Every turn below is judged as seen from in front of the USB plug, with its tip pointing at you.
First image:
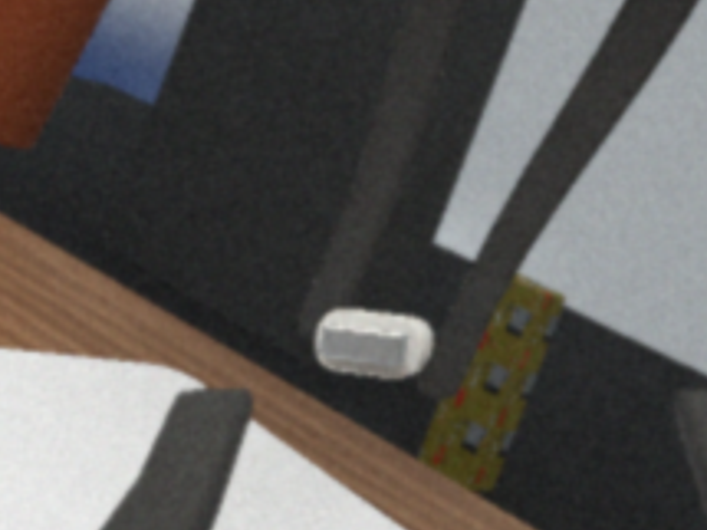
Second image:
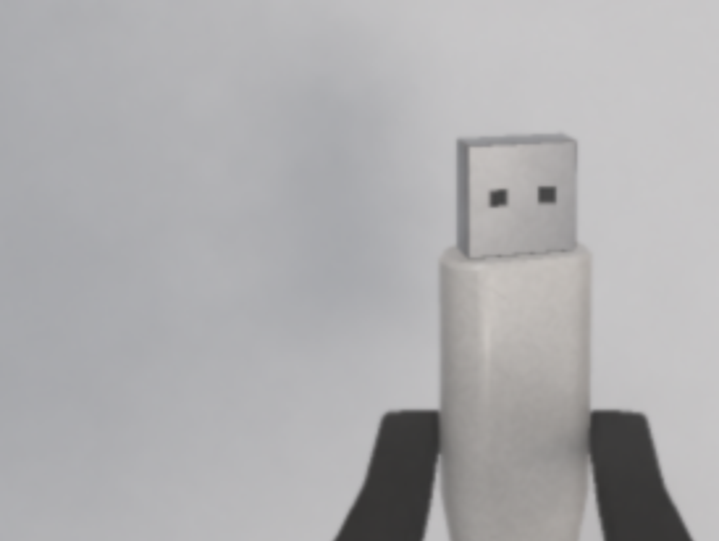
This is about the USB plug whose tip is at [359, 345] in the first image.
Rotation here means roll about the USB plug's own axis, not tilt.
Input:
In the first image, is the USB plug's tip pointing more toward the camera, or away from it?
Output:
Toward
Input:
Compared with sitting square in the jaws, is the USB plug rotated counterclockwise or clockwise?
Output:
Counterclockwise
